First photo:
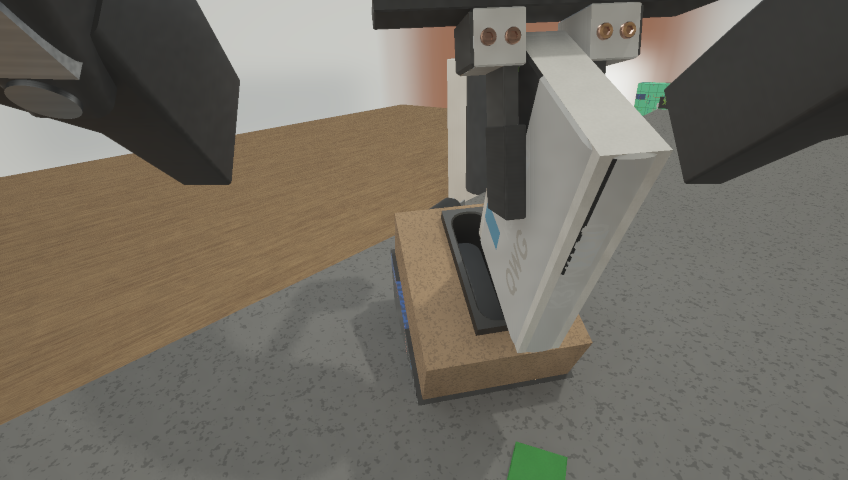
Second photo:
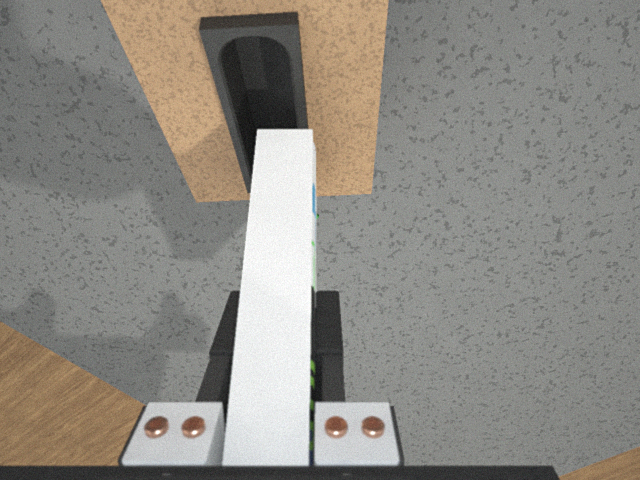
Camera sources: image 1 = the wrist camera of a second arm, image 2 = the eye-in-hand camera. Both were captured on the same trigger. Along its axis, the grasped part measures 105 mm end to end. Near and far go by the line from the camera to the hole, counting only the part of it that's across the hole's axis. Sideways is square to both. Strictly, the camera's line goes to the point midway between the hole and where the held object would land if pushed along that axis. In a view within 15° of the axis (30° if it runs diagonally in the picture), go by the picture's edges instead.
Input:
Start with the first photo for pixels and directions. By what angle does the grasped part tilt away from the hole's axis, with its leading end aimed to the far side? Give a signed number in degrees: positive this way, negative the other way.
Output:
-1
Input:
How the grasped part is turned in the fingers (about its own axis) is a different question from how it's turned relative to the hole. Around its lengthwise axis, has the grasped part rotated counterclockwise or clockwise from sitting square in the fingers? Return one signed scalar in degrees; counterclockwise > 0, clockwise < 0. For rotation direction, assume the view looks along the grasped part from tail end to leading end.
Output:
0
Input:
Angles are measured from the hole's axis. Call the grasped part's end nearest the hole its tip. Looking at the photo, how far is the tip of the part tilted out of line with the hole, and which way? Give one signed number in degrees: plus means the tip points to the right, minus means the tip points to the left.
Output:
2°
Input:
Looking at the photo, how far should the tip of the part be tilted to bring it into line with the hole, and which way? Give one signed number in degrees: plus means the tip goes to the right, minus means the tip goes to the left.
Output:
-2°
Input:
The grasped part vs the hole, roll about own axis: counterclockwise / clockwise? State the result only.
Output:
clockwise
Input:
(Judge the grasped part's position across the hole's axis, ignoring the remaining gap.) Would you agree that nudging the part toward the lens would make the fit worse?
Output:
Yes
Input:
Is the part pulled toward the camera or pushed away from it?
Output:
pulled
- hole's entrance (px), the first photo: (483, 260)
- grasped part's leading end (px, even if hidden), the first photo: (514, 284)
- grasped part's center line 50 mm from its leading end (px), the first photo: (537, 212)
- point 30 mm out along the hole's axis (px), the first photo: (493, 223)
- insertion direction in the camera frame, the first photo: [-0.05, 0.64, 0.77]
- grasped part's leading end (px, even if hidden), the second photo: (290, 195)
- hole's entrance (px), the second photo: (267, 126)
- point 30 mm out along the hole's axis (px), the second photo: (264, 190)
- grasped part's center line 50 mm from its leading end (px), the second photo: (285, 308)
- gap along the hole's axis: 13.0 mm
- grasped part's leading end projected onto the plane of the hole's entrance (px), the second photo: (290, 170)
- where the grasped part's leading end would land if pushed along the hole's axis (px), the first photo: (509, 298)
